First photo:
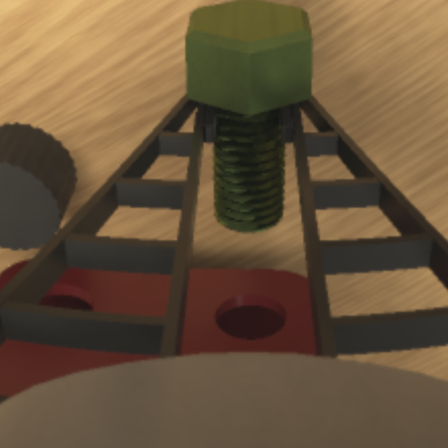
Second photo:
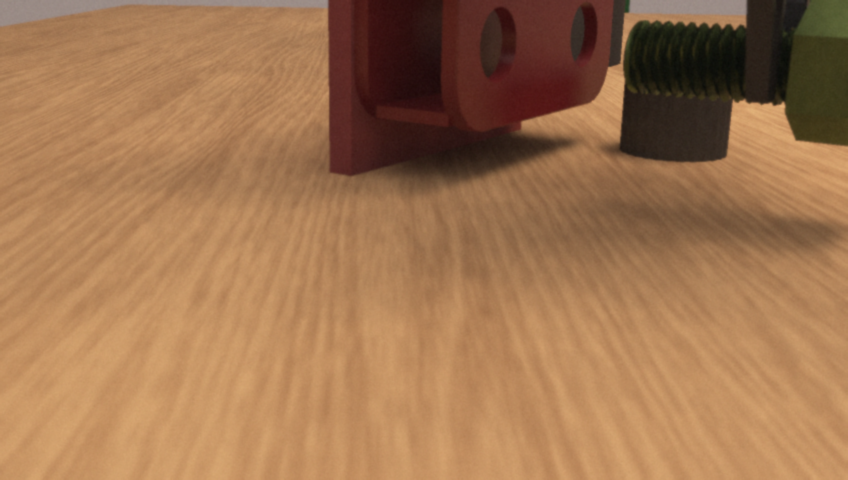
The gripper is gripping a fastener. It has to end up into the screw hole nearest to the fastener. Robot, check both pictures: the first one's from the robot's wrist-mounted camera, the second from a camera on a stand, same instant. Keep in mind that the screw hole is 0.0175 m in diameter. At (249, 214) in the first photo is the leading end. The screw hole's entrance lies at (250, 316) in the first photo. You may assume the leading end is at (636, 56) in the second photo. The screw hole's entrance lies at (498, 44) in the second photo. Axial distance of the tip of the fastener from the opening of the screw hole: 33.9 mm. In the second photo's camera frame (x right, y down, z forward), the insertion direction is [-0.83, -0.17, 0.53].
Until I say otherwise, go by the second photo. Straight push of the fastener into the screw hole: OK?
Yes. It's lined up and straight, so slide it straight in.
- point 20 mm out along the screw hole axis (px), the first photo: (250, 259)
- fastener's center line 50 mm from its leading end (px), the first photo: (249, 19)
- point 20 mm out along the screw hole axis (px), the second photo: (576, 50)
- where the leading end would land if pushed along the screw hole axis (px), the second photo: (499, 46)
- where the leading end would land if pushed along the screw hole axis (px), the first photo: (249, 315)
